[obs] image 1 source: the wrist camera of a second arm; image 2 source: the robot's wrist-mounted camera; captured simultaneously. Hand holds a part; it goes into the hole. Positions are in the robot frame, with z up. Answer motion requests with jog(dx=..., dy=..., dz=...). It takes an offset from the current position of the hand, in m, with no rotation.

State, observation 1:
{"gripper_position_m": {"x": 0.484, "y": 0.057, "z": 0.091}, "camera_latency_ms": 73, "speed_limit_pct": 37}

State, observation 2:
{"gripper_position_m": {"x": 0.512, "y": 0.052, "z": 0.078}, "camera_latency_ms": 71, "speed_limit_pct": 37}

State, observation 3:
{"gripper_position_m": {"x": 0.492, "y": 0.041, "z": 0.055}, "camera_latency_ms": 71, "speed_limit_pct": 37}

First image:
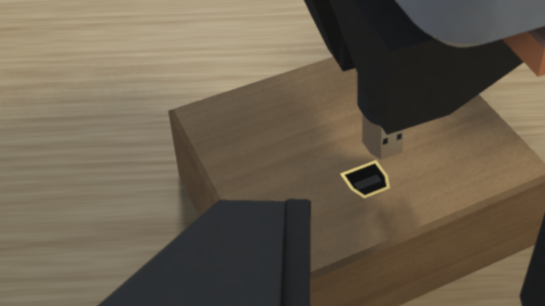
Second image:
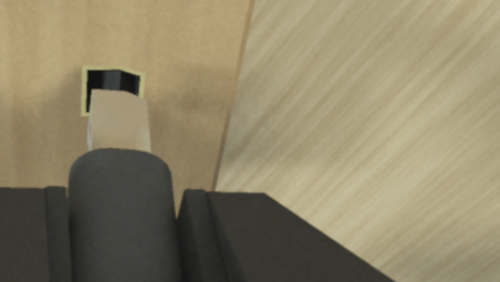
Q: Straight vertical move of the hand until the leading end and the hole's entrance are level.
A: jog(dx=0.000, dy=0.000, dz=-0.009)

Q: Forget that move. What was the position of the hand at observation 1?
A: {"x": 0.484, "y": 0.057, "z": 0.091}
